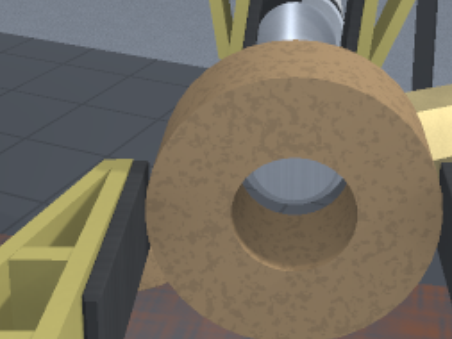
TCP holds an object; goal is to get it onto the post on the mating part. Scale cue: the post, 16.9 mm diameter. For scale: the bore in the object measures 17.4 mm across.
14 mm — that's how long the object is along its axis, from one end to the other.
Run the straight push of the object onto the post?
Yes. It's lined up and straight, so guide it straight on.

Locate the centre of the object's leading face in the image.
x=294, y=164

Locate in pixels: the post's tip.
x=294, y=161

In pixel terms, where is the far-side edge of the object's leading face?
x=293, y=280

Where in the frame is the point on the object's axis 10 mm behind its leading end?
x=294, y=199

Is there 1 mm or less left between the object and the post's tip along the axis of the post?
yes

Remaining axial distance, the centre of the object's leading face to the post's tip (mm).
0 mm

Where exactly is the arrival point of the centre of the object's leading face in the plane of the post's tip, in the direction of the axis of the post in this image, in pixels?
x=294, y=162

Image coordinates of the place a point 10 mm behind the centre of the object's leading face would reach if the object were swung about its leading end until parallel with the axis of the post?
x=294, y=199
